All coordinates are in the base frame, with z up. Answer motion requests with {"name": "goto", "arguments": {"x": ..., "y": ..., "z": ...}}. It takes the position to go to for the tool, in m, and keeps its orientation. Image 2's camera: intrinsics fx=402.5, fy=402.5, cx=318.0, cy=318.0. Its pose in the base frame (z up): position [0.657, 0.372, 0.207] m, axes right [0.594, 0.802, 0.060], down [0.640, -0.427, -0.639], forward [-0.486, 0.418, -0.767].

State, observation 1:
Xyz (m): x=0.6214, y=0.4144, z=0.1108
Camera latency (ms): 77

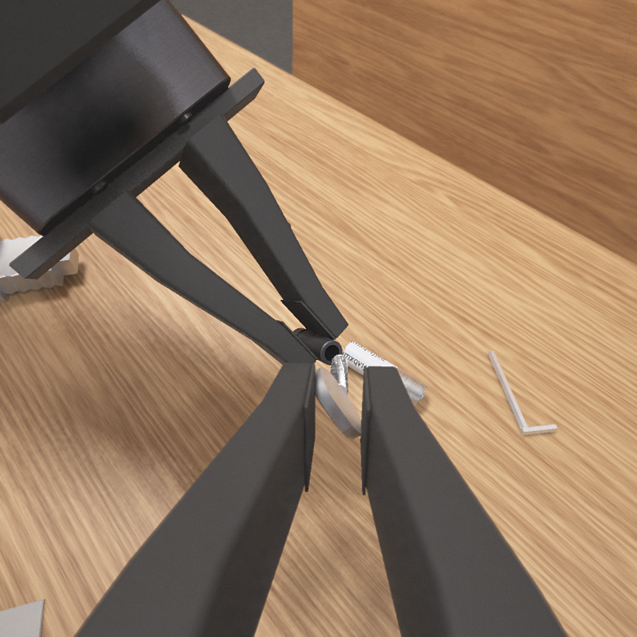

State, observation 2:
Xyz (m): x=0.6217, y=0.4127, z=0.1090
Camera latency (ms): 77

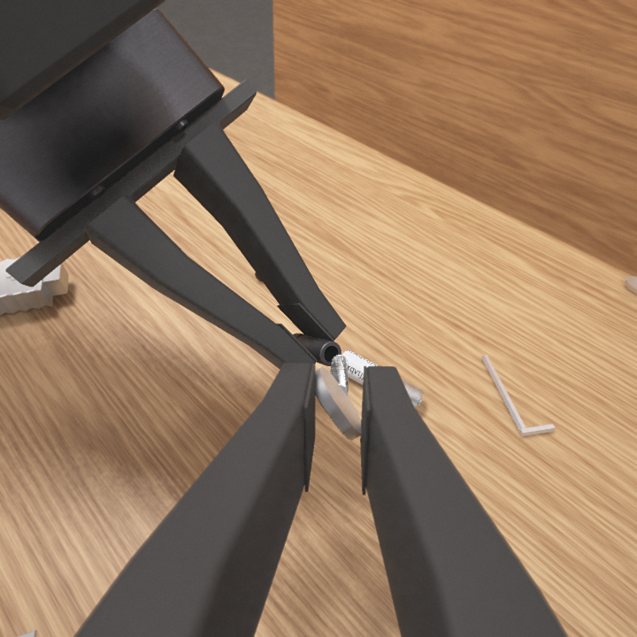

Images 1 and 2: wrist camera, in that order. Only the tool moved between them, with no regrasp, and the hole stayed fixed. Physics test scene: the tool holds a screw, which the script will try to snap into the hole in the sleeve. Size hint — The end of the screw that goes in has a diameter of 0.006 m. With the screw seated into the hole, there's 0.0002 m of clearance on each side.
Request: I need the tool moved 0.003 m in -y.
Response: {"name": "goto", "arguments": {"x": 0.6217, "y": 0.4097, "z": 0.1090}}

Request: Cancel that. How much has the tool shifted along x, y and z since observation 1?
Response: x=0.0003, y=-0.0017, z=-0.0018
